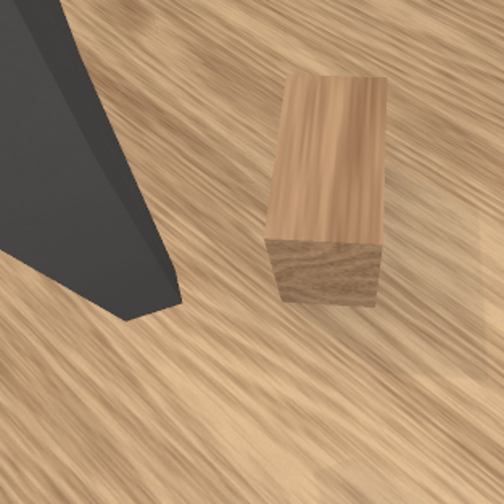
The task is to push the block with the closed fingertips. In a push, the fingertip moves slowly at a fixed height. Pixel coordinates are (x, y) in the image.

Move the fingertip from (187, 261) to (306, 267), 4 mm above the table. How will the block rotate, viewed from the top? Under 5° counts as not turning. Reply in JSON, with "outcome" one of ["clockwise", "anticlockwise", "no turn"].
{"outcome": "anticlockwise"}
